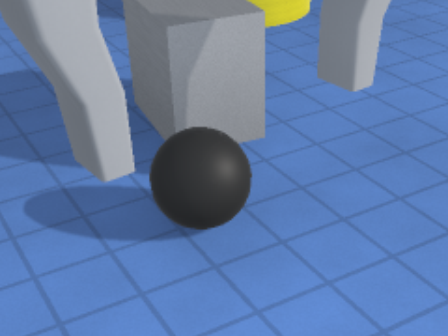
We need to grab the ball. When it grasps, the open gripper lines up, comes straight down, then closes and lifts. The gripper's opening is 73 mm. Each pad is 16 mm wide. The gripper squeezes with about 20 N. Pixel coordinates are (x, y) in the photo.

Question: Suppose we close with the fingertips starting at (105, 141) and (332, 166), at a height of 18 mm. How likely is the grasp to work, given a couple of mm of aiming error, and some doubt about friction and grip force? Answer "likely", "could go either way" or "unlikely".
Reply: could go either way
